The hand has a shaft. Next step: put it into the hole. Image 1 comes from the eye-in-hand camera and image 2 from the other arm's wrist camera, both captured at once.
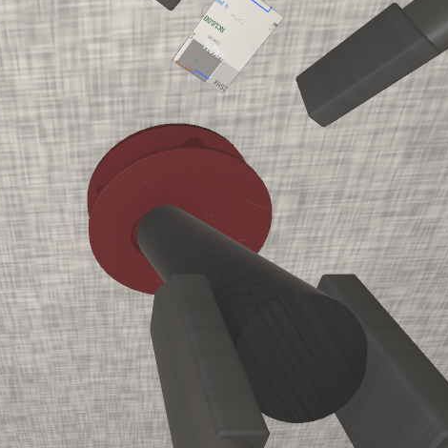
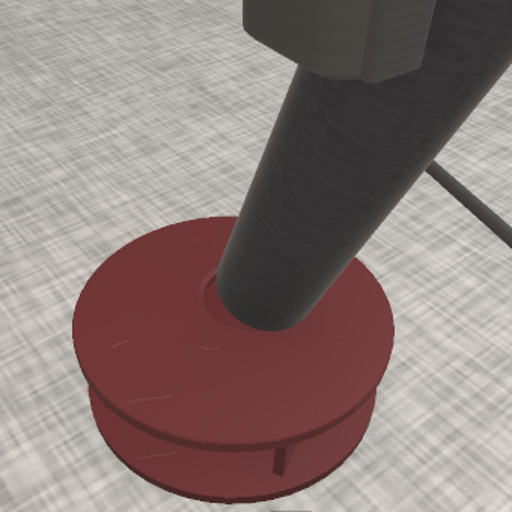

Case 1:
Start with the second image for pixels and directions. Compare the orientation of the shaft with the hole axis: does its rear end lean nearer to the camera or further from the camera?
Nearer
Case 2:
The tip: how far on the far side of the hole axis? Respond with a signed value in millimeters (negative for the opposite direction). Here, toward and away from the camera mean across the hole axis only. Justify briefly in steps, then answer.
The second image: tip at (266, 284), hole at (251, 292)
The first image: tip at (166, 234), hole at (161, 234)
Let g be the gap along the axis, d the offset away from the second image's camera, and s the offset to the right in the second image
s ≈ 4.0 mm
In the second image it looks 2.5 mm out along the axis: 0.74 g + 0.67 d - 0.01 s = 2.5
In the first image it looks 2.1 mm across the axis (right is positive): -0.84 d - 0.55 s = 2.1
Solving: g = 8.1 mm, d = -5.1 mm
Final answer: -5.1
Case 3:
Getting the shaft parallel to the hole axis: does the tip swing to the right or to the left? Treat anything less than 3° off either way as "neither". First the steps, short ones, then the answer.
Tip at (266, 284)
50 mm back along its center line: (333, 169)
If it were straight, that would be at (278, 105)
The difference has a component of 55.6 px to the right
At about 4.93 px/mm, that's 55.6 / 4.93 = 11.3 mm
Its rear end leans asin(11.3 / 50) = 13° that way, so its tip points to the left
Final answer: Right
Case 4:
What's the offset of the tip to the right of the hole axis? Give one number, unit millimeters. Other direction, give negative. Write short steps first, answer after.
Tip at (266, 284), hole at (251, 292)
Gap along the axis ≈ 8.0 mm
Pushed straight in, it lands at (264, 305)
Its miss has a component of 13.7 px to the right
Scale that way ≈ 3.48 px/mm
Offset = 13.7 / 3.48 = 3.9 mm
Final answer: +3.9
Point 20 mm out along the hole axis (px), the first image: (170, 262)
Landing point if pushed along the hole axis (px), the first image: (163, 224)
